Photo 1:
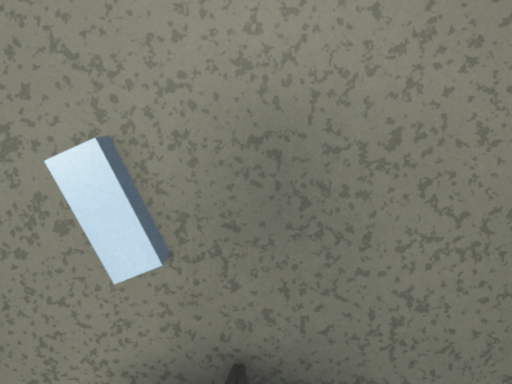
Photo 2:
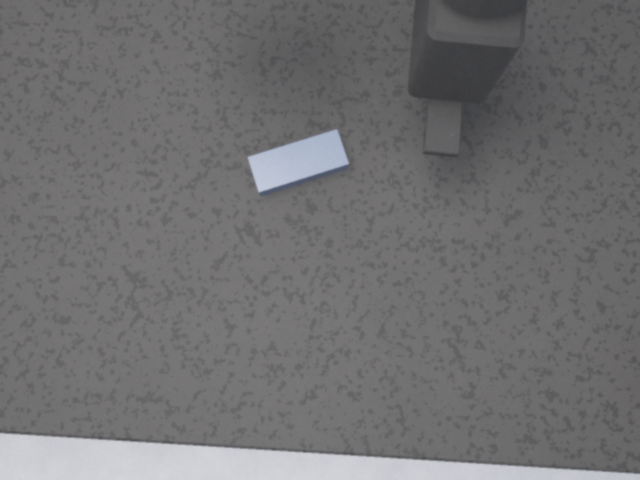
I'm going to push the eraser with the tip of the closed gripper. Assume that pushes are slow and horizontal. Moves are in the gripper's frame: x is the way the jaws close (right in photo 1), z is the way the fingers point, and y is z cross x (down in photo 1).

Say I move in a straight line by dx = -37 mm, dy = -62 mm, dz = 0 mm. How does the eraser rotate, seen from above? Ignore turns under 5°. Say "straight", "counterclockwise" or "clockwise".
counterclockwise
